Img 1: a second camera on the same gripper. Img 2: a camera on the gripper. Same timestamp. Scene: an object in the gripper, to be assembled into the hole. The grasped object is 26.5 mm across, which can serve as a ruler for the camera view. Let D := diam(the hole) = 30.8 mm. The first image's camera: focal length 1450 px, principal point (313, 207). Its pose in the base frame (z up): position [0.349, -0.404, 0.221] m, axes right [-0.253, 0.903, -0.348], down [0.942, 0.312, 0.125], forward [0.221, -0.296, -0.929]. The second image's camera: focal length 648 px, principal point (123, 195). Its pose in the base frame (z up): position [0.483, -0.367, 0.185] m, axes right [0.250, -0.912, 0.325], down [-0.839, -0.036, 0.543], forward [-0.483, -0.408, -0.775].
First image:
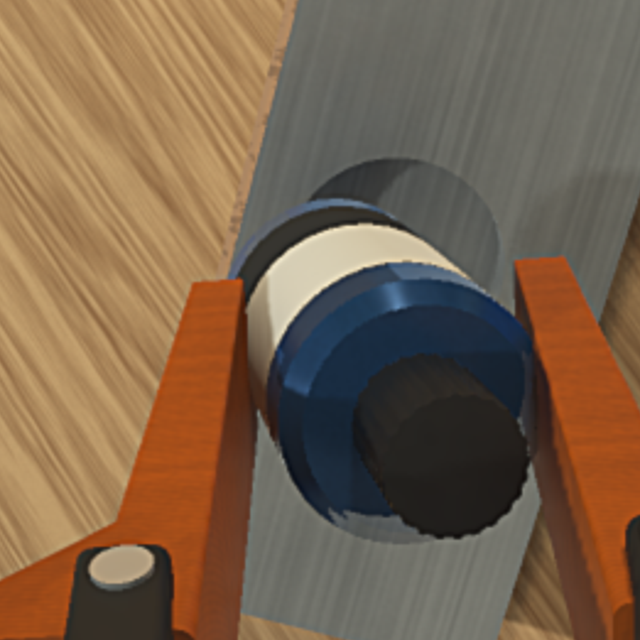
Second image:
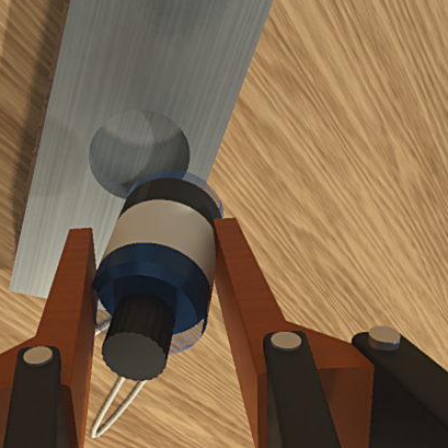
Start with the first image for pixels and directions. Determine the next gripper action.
Swing the object's rear end 12° left, pivoting on its leading end. Shift the object 9.1 mm right and 2.4 mm toward the bottom of the picture. Then slide it straight in.
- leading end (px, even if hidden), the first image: (327, 301)
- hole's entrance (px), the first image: (395, 265)
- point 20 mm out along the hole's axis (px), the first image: (399, 306)
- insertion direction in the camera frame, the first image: [0.02, -0.22, 0.97]
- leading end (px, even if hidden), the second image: (175, 208)
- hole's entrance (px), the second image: (139, 157)
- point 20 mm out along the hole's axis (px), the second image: (140, 189)
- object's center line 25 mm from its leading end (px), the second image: (159, 264)
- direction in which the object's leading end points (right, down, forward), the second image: [0.21, -0.51, 0.83]
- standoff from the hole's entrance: 26.3 mm
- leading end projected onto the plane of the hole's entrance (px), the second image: (169, 164)
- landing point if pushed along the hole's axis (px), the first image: (330, 248)
